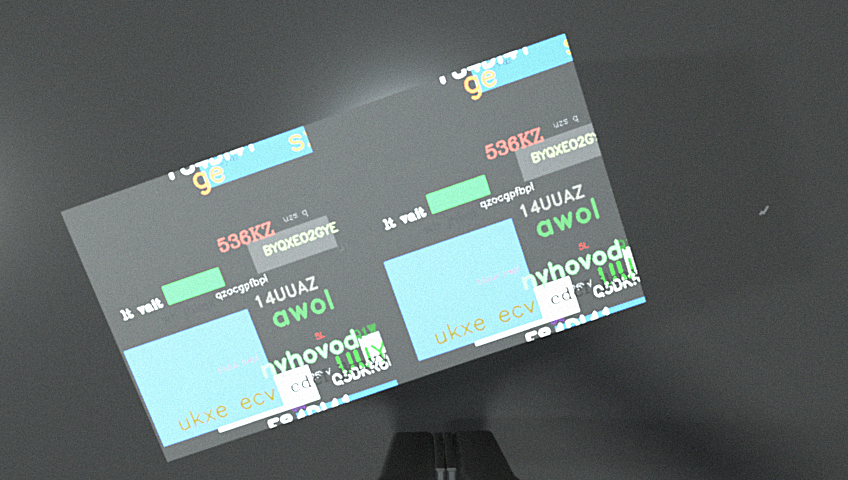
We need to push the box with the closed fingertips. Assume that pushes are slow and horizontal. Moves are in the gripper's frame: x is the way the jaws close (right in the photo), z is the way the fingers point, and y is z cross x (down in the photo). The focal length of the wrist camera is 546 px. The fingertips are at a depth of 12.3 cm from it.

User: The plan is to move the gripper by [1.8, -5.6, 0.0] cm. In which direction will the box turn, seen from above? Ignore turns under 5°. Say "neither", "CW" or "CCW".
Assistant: CCW

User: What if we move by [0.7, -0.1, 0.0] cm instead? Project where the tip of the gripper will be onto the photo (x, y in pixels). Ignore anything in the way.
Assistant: [475, 447]
